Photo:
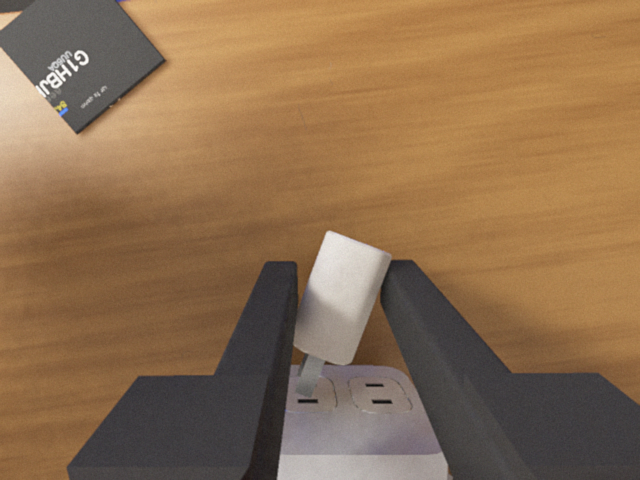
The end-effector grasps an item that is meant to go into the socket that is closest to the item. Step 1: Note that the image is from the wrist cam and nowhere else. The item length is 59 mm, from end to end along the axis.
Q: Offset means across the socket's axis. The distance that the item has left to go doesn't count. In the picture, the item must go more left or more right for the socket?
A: More right
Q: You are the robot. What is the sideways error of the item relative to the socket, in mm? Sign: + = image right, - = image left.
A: -2 mm
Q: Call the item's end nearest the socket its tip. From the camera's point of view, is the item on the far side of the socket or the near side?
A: The near side
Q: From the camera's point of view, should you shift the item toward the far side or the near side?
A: The far side
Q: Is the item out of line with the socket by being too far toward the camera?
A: Yes
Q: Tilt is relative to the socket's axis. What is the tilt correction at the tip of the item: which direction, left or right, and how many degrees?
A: Right, 19°
